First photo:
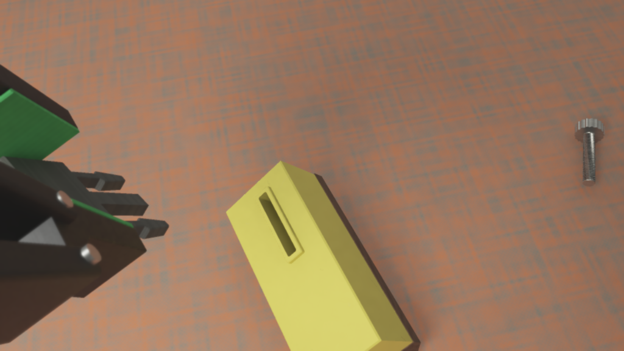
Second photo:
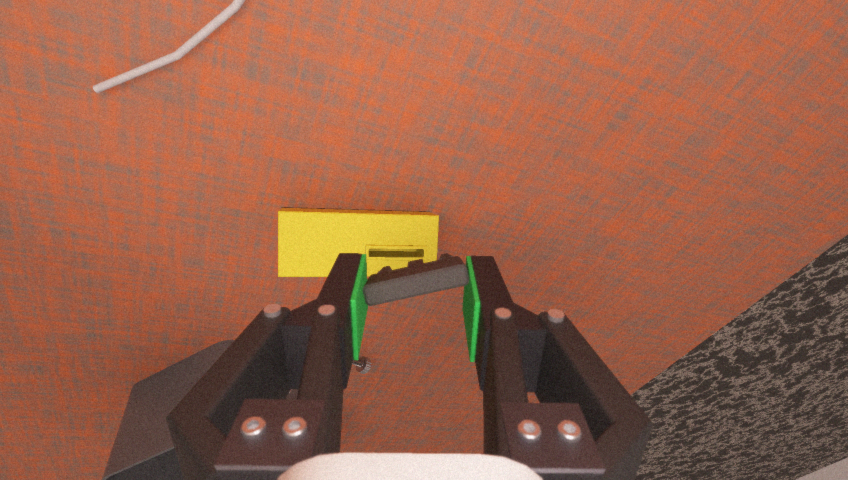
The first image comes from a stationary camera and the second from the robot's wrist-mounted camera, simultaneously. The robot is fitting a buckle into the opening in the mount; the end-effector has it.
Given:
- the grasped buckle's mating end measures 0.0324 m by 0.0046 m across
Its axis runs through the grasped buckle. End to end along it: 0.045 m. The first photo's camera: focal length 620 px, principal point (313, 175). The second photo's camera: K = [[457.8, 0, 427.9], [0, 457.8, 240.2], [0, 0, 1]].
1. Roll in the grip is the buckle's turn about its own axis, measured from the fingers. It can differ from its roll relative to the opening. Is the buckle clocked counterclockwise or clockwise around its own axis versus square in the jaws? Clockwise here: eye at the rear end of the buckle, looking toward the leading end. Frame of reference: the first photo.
Counterclockwise
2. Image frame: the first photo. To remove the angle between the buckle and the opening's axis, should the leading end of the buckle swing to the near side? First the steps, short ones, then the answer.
Leading end at (141, 204)
20 mm back along its center line: (95, 203)
If it were straight, that would be at (92, 192)
The difference has a component of 4.9 px to the near side
At about 1.9 px/mm, that's 4.9 / 1.9 = 2.6 mm
Its rear end leans asin(2.6 / 20) = 7° that way, so its leading end points to the far side
=> Yes
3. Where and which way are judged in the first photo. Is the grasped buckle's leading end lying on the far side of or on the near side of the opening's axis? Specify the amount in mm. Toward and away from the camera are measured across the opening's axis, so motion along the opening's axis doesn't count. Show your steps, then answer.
The first photo: leading end at (141, 204), opening at (276, 223)
The second photo: leading end at (416, 264), opening at (396, 253)
Let g be the gap along the axis, d the offset away from the first photo's camera, and s the offset downward in the first photo
s ≈ 6.2 mm
In the first photo it looks 46.3 mm out along the axis: 0.63 g + 0.77 d - 0.01 s = 46.3
In the second photo it looks 2.9 mm across the axis (right is positive): 1.0 d + 0.04 s = 2.9
Solving: g = 70.3 mm, d = 2.7 mm
=> 2.7 mm to the far side
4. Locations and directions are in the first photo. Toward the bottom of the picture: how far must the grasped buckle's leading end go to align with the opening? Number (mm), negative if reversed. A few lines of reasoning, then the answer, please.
Leading end at (141, 204), opening at (276, 223)
Gap along the axis ≈ 70.1 mm
Pushed straight in, it lands at (268, 236)
Its miss has a component of 14.5 px toward the bottom of the picture
Scale that way ≈ 2.33 px/mm
Offset = 14.5 / 2.33 = 6.2 mm
=> -6.2
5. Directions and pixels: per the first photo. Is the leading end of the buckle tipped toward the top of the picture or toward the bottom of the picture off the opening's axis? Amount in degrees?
9 degrees up
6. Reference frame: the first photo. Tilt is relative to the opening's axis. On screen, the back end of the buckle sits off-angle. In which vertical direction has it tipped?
Down
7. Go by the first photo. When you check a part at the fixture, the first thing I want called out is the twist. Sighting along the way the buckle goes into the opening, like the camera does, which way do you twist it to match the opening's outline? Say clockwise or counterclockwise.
clockwise
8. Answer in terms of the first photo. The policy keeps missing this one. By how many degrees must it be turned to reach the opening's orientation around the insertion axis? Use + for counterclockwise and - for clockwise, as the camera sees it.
-15°
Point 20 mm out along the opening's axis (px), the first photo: (246, 215)
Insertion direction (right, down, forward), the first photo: [0.56, 0.23, 0.79]
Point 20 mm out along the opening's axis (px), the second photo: (402, 259)
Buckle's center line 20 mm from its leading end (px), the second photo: (416, 272)
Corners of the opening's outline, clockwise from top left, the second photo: (368, 248), (424, 249), (423, 257), (368, 257)
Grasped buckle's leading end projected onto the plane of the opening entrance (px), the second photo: (393, 242)
